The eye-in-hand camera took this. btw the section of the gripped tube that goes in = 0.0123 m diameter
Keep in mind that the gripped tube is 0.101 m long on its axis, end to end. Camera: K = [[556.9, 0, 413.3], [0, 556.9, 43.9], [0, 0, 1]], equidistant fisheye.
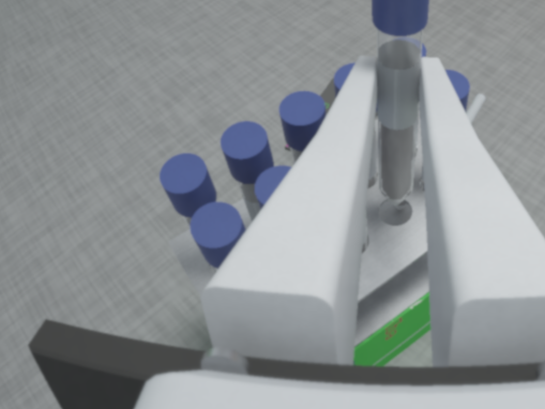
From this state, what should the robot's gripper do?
It's lined up and straight, so slide it straight in.
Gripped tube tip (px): (395, 202)
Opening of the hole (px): (395, 211)
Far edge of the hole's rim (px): (395, 197)
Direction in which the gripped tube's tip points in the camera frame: [-0.04, 0.75, 0.66]
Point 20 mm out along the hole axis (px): (395, 182)
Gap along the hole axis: 6.7 mm
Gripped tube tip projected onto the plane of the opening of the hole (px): (395, 211)
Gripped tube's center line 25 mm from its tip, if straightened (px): (396, 163)
